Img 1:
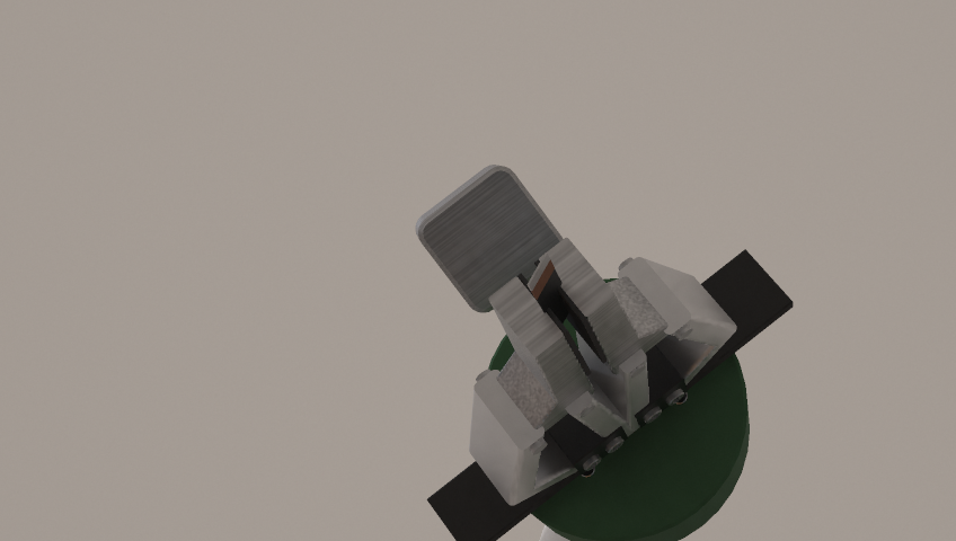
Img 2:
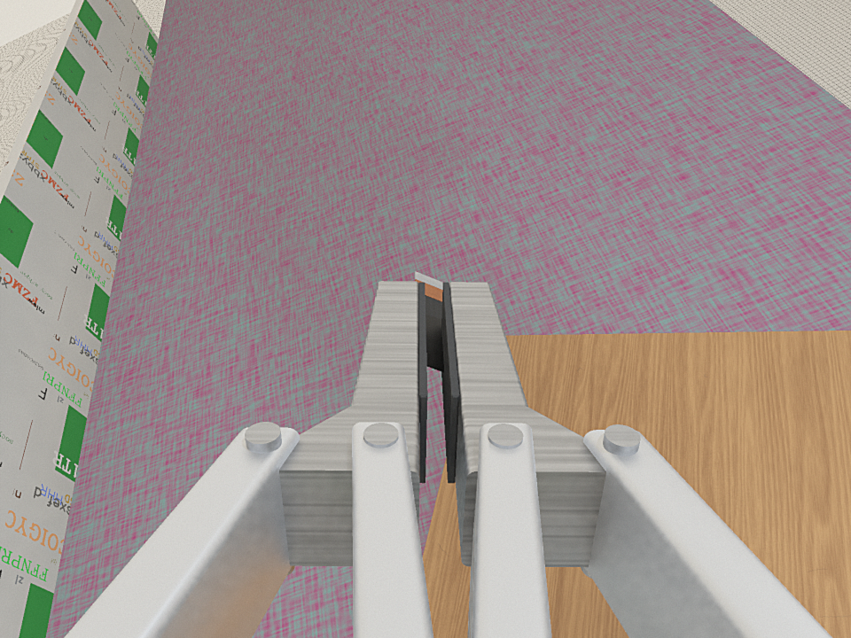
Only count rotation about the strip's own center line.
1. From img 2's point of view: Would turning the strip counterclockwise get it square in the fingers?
Yes
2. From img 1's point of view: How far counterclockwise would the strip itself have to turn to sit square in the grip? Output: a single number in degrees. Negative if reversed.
-23
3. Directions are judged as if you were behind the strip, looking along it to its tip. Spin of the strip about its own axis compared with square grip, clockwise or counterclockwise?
Clockwise
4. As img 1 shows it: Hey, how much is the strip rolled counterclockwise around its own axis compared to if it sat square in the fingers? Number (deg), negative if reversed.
23
